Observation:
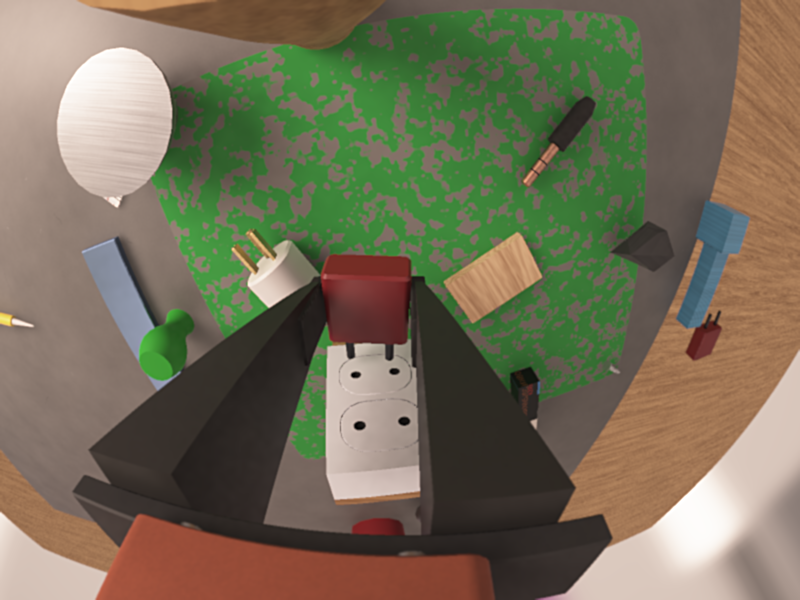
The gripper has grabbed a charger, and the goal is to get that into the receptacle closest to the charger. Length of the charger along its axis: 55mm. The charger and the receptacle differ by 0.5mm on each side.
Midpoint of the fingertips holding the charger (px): (369, 295)
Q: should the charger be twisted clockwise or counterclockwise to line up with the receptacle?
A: counterclockwise
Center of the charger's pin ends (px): (370, 357)
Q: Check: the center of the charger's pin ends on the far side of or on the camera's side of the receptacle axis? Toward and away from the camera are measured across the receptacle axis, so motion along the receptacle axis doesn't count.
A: Far side
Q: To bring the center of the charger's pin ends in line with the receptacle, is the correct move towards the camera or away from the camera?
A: Towards
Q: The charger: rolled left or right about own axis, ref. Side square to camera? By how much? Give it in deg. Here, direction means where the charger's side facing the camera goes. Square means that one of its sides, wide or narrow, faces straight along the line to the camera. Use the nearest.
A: Left, 6°
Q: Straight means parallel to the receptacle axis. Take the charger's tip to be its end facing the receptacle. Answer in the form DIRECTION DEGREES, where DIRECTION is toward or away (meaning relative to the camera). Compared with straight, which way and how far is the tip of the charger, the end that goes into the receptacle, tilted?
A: away 8
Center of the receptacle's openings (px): (375, 373)
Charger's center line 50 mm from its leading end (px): (367, 274)
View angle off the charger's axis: 42°
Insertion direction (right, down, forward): [0.00, 0.86, 0.52]
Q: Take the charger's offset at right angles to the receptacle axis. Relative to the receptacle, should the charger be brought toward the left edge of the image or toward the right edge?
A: It should be brought toward the right edge.
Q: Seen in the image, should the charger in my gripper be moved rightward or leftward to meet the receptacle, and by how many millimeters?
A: Rightward, 2 mm
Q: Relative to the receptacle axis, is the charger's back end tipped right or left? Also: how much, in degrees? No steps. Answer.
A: Right, 1°
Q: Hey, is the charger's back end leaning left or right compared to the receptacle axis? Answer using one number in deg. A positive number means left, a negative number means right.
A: -1
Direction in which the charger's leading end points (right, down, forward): [-0.04, 0.77, 0.63]
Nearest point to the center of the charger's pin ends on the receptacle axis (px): (374, 366)
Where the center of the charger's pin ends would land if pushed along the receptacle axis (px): (370, 364)
